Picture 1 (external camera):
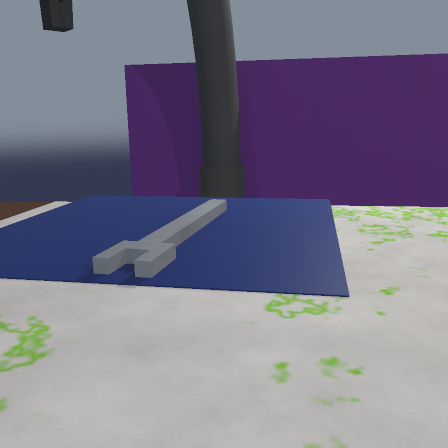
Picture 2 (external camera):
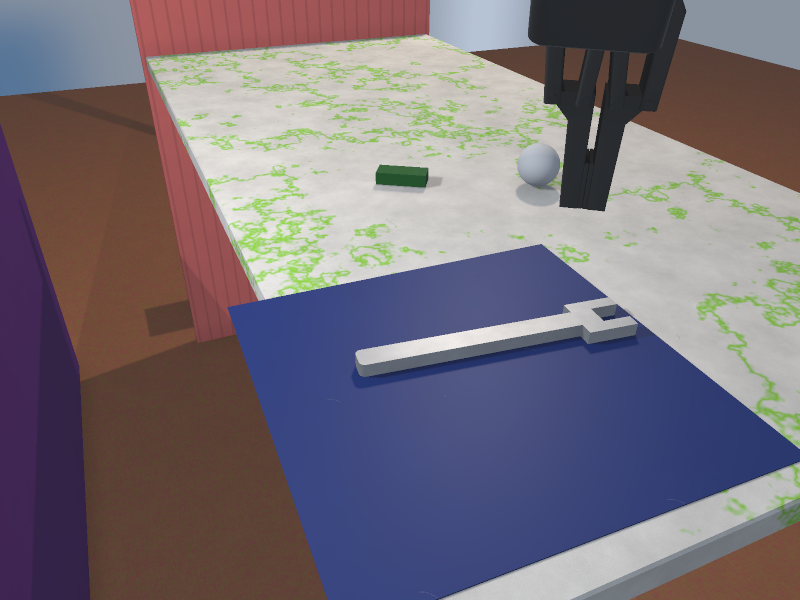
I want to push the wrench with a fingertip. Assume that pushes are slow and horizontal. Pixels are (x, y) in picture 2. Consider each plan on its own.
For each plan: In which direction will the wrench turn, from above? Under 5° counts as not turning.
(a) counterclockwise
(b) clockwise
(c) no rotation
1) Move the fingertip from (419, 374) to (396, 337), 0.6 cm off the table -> b
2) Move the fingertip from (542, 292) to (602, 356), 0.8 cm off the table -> b
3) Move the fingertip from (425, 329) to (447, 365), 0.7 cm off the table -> a
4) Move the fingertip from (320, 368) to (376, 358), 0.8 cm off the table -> c
